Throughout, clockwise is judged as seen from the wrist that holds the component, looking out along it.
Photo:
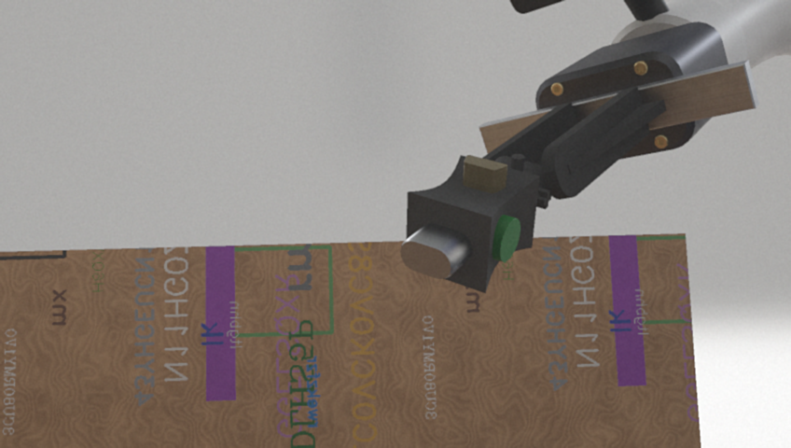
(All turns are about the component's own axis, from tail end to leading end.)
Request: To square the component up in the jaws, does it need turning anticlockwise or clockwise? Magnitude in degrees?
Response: Clockwise, 25°
